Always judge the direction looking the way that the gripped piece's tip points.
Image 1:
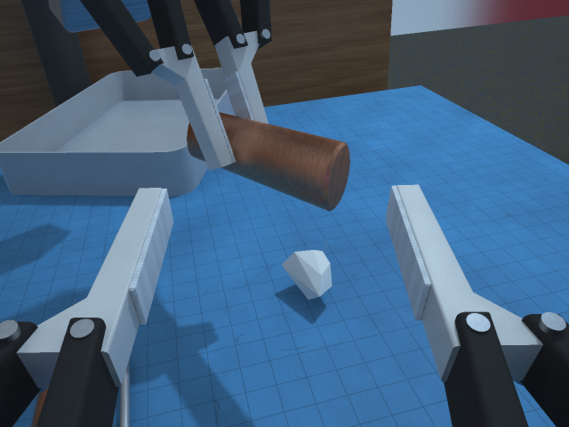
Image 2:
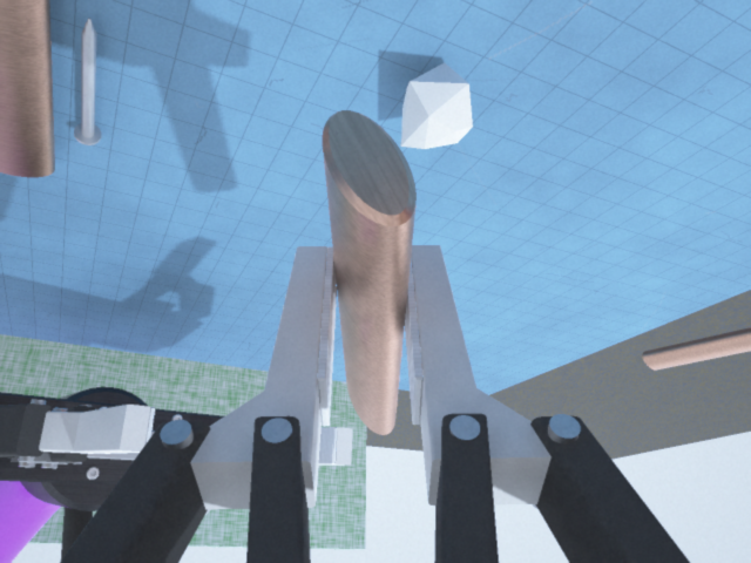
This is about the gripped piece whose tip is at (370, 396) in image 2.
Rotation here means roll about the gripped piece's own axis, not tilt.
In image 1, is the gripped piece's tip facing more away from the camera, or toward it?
toward

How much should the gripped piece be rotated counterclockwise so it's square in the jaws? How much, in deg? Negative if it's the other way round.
-21.4

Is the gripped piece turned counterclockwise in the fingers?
yes
